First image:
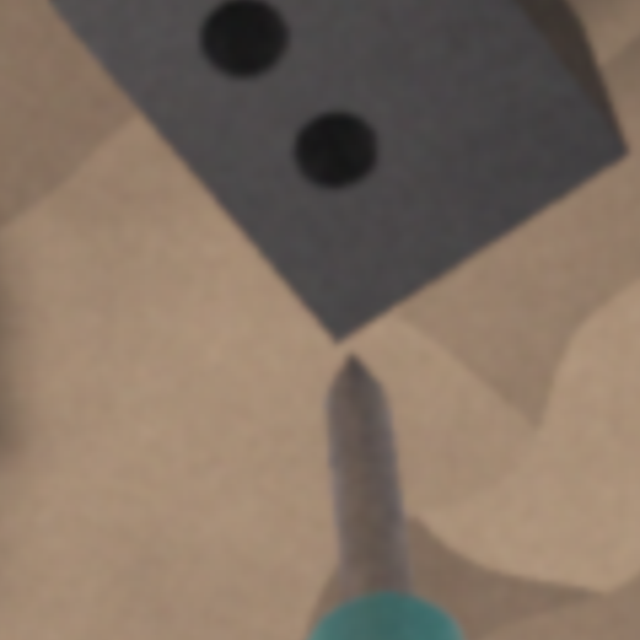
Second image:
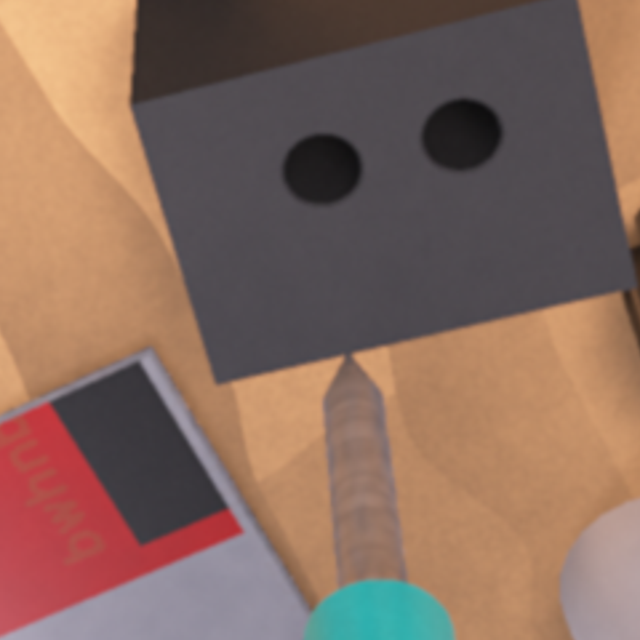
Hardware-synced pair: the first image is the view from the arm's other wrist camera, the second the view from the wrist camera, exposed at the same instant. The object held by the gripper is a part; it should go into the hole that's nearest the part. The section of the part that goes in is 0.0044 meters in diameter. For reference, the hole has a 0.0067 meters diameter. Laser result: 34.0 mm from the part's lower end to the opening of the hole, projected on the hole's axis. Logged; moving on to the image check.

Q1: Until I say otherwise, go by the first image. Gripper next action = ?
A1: It's lined up and straight, so slide it straight in.
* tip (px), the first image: x=351, y=355
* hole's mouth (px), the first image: x=336, y=151
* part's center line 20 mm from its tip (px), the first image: x=369, y=513
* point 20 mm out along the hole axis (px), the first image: x=349, y=264
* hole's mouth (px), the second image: x=322, y=170
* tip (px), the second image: x=348, y=358
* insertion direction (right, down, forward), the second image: [0.04, -0.49, 0.87]
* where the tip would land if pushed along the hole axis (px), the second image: x=326, y=165
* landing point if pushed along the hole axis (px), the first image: x=328, y=150
